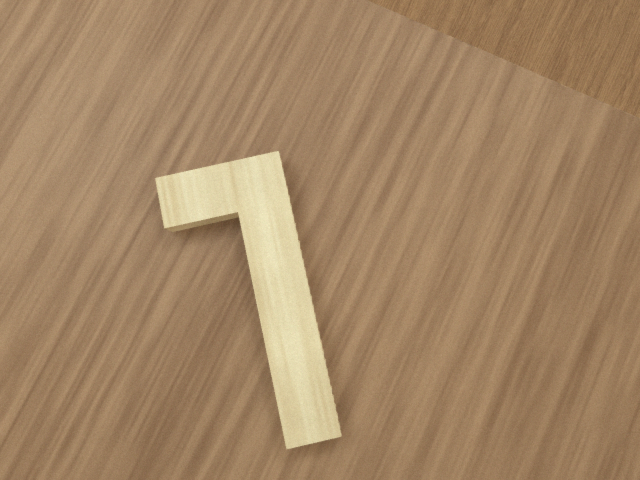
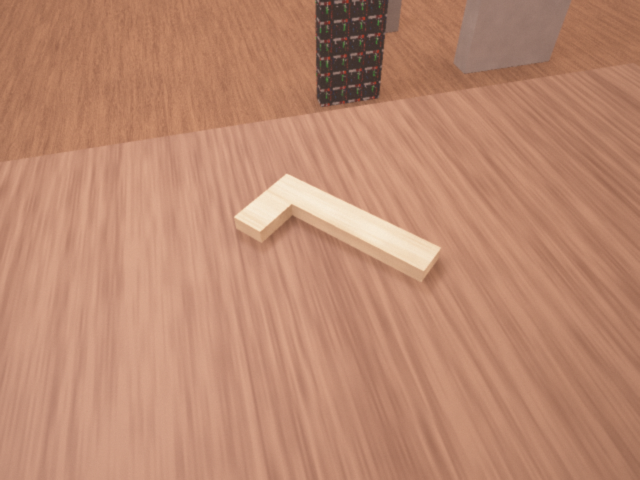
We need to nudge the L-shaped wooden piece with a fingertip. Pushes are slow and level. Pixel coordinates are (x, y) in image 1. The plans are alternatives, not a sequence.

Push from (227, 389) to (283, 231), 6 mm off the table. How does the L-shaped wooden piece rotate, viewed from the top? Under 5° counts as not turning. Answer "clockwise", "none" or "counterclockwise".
counterclockwise

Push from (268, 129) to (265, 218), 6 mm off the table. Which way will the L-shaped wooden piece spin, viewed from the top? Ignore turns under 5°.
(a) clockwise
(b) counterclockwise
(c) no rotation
c

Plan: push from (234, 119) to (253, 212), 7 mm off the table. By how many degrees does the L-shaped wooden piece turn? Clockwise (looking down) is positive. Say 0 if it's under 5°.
0
